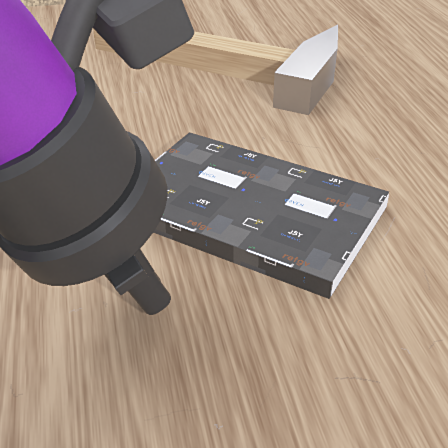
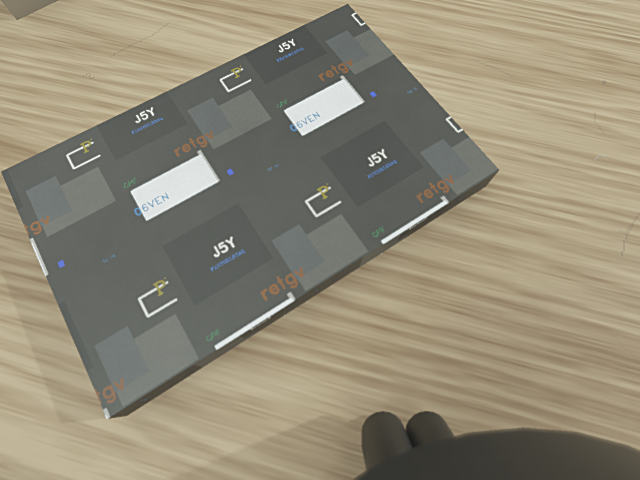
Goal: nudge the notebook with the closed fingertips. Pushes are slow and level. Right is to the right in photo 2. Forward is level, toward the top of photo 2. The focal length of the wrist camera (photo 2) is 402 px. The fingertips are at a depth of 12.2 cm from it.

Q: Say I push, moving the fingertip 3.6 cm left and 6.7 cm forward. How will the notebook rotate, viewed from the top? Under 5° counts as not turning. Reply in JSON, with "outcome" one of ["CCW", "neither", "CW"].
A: {"outcome": "neither"}

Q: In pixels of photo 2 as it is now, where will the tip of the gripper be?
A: [290, 230]
